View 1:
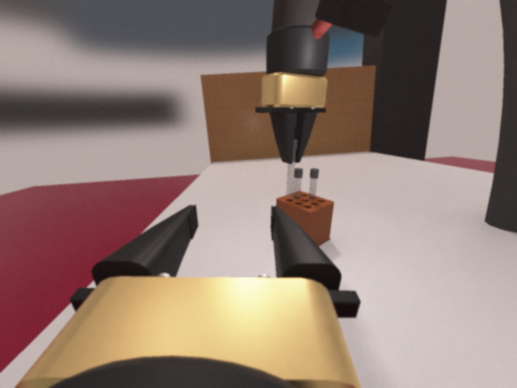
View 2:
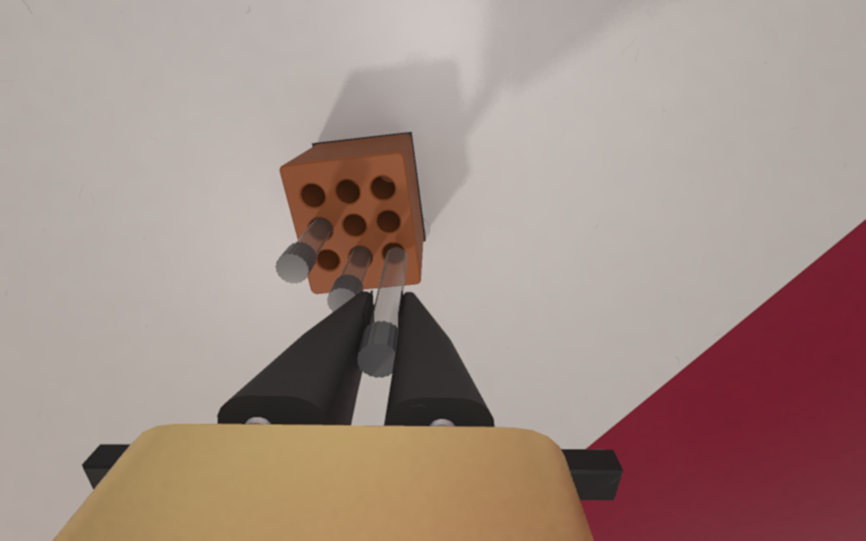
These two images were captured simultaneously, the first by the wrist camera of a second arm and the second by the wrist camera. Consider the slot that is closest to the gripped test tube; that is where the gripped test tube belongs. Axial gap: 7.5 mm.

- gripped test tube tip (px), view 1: (289, 195)
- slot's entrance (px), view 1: (289, 199)
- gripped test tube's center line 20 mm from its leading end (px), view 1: (290, 181)
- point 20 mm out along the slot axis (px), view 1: (290, 186)
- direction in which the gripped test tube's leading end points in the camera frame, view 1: [0.00, 0.93, 0.36]
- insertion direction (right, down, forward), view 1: [0.00, 0.94, 0.35]
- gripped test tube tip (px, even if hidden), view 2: (396, 256)
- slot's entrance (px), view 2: (393, 253)
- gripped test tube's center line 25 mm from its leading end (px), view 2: (392, 281)
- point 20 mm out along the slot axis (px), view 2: (389, 272)
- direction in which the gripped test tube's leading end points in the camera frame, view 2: [-0.01, -0.41, 0.91]
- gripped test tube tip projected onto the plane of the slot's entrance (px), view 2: (398, 250)
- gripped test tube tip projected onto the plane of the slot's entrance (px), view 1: (289, 200)

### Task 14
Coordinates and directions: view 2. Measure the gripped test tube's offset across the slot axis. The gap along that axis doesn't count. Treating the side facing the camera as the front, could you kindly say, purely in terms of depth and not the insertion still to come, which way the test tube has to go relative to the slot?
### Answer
Toward the back

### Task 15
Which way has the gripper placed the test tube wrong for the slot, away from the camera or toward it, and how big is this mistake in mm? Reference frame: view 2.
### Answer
Toward the camera, 2.3 mm.

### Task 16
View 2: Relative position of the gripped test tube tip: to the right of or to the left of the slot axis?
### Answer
right

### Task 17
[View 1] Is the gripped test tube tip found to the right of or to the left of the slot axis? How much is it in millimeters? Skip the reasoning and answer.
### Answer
0.4 mm left

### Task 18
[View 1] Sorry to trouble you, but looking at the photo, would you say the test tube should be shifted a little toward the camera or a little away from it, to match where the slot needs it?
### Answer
away

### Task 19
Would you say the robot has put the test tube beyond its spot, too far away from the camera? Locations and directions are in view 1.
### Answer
No
